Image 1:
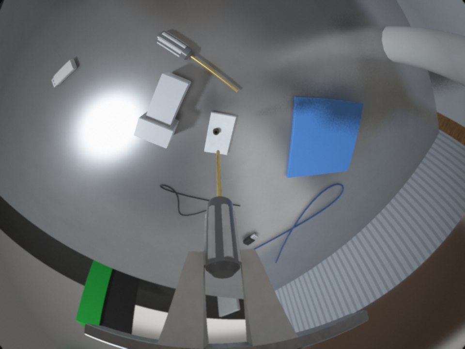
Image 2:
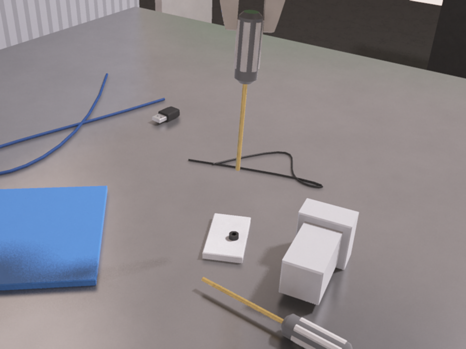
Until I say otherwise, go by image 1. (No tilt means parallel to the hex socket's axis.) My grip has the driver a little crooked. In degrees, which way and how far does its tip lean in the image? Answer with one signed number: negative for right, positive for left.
-2.0°

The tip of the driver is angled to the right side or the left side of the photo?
It is angled to the right side.

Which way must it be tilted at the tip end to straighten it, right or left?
left

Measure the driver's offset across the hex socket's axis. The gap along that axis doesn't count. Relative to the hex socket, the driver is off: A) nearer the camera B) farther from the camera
A
